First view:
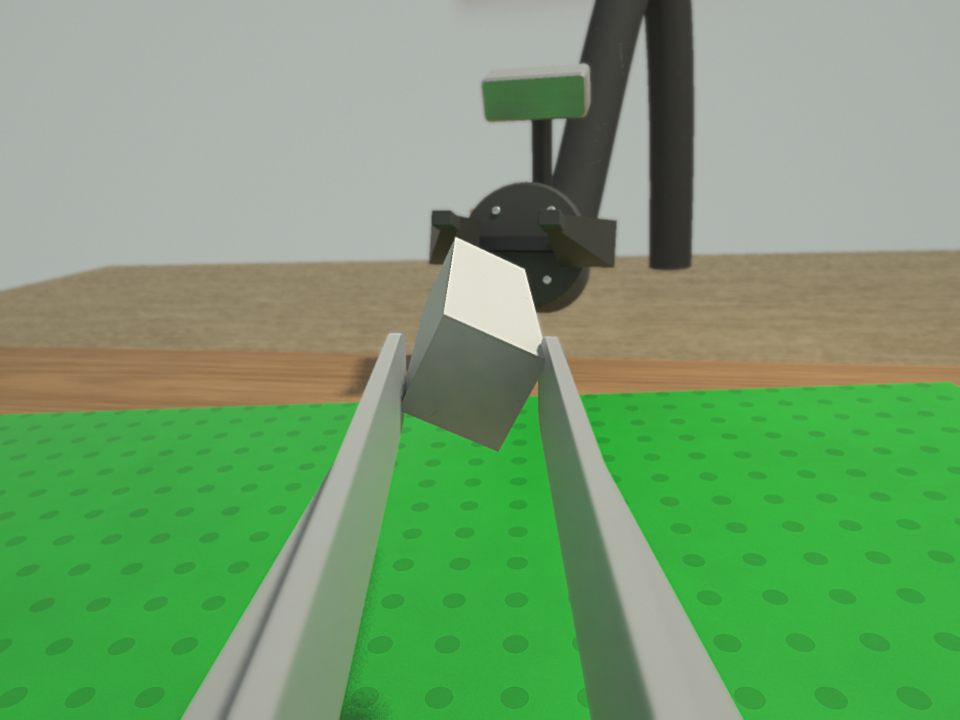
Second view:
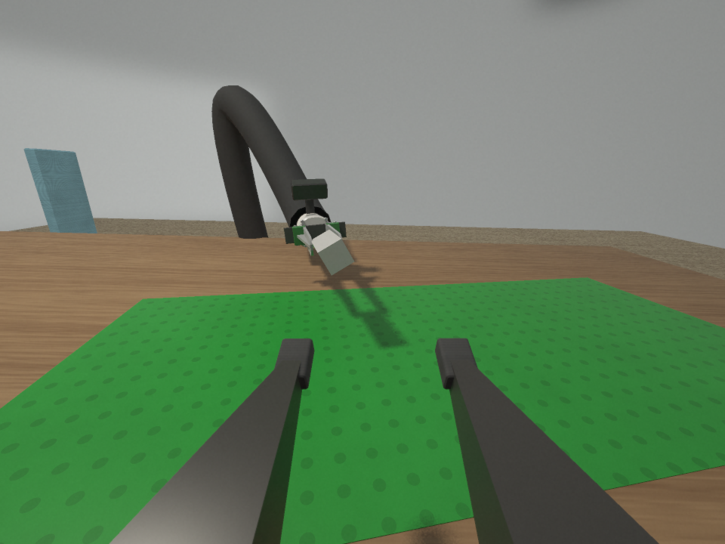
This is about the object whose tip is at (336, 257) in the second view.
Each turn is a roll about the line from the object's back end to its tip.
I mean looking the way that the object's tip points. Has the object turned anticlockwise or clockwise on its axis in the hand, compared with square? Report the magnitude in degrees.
Clockwise, 24°
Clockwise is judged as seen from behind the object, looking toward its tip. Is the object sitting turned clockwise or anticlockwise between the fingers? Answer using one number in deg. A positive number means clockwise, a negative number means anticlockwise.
24
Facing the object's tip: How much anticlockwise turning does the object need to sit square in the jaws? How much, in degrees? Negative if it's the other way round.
-24
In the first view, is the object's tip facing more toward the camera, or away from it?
Away
